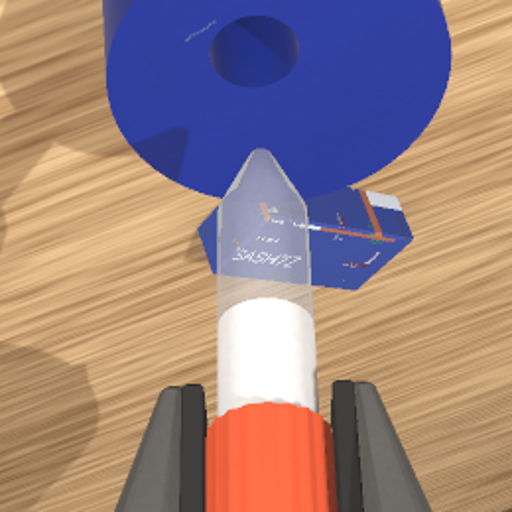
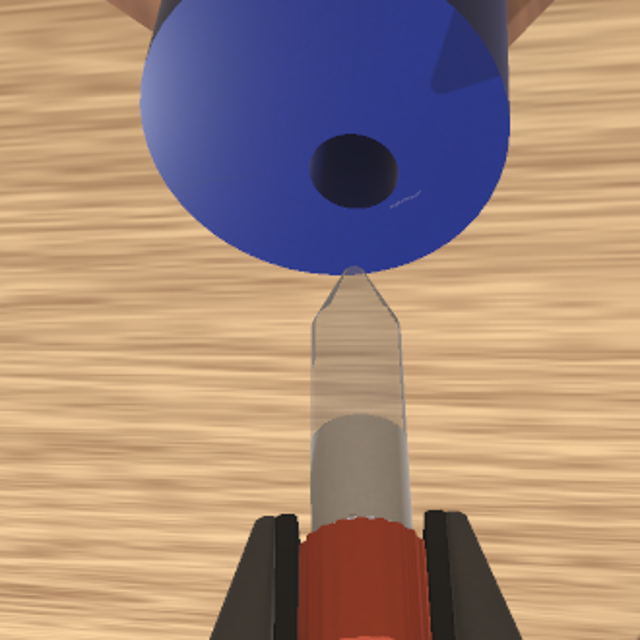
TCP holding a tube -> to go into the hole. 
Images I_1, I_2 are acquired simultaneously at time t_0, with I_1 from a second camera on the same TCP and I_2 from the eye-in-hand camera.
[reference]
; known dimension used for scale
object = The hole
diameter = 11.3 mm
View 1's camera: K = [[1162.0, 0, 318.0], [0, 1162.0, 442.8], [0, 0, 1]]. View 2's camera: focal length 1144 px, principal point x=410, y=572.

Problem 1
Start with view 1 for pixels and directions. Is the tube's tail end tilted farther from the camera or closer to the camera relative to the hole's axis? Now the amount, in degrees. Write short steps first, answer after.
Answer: Tip at x=260, y=156
30 mm back along its center line: x=267, y=364
If it were straight, that would be at x=289, y=366
The difference has a component of 4.4 px closer to the camera
At about 5.44 px/mm, that's 4.4 / 5.44 = 0.8 mm
Its tail end leans asin(0.8 / 30) = 2° that way, so its tip points farther from the camera
Final answer: 2 degrees closer
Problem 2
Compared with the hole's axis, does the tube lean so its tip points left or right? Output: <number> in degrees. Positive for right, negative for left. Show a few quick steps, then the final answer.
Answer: Tip at x=260, y=156
30 mm back along its center line: x=267, y=364
If it were straight, that would be at x=289, y=366
The difference has a component of 22.0 px left
At about 9.61 px/mm, that's 22.0 / 9.61 = 2.3 mm
Its tail end leans asin(2.3 / 30) = 4° that way, so its tip points right
Final answer: 4
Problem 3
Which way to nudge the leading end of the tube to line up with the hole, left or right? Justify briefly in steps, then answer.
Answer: Tip at x=260, y=156, hole at x=254, y=52
Gap along the axis ≈ 18.0 mm
Pushed straight in, it lands at x=246, y=51
Its miss has a component of 8.1 px left
Scale that way ≈ 7.98 px/mm
Offset = 8.1 / 7.98 = 1.0 mm
Final answer: right
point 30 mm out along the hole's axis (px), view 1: x=280, y=235
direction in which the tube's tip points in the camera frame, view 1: [-0.05, -0.85, 0.53]
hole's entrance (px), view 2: x=353, y=172
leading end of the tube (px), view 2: x=354, y=274
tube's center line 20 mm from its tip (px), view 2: x=358, y=405
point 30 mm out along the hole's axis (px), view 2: x=338, y=346
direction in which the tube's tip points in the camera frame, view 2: [-0.05, -0.85, 0.53]
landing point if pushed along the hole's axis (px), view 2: x=362, y=174
